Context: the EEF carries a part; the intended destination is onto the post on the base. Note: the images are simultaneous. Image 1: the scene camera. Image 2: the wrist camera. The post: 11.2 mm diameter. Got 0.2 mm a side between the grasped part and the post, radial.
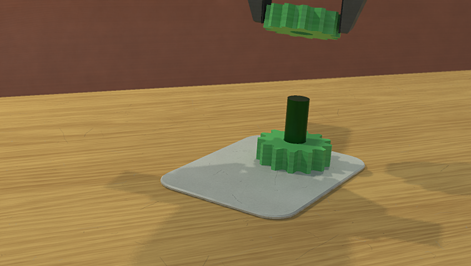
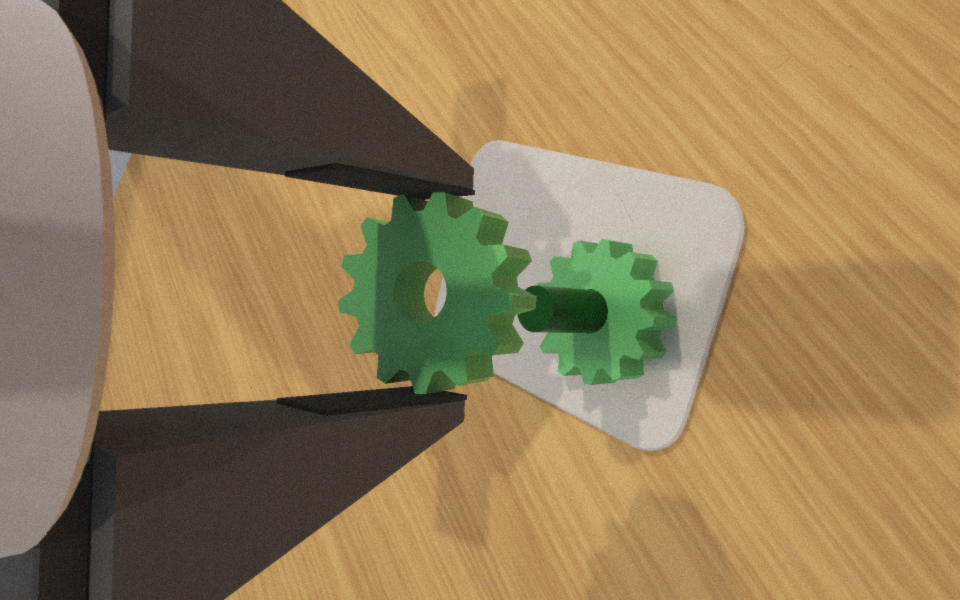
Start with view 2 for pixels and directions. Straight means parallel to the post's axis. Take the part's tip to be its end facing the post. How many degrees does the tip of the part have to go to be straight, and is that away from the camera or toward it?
17°, toward the camera
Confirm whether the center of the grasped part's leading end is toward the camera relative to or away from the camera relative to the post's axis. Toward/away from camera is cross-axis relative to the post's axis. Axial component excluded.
Toward
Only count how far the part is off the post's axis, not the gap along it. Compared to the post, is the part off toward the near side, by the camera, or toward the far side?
Toward the near side, 4 mm.
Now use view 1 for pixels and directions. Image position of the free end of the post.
(298, 98)
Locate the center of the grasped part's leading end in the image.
(301, 33)
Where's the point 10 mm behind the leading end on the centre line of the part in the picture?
(304, 13)
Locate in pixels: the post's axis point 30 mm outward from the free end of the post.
(303, 39)
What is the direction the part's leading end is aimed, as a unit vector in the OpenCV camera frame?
[-0.14, 0.99, 0.03]
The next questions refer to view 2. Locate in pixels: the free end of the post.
(534, 308)
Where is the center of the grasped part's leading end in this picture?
(448, 293)
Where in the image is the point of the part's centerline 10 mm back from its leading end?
(422, 292)
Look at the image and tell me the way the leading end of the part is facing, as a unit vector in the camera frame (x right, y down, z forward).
[0.45, 0.03, 0.89]
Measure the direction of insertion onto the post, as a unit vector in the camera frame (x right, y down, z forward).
[0.69, 0.04, 0.72]
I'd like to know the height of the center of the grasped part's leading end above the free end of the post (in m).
0.032 m
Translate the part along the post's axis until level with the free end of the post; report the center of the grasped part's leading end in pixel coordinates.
(548, 299)
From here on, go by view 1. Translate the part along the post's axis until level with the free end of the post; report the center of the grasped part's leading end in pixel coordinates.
(295, 95)
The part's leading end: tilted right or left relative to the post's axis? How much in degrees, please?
Left, 3 deg
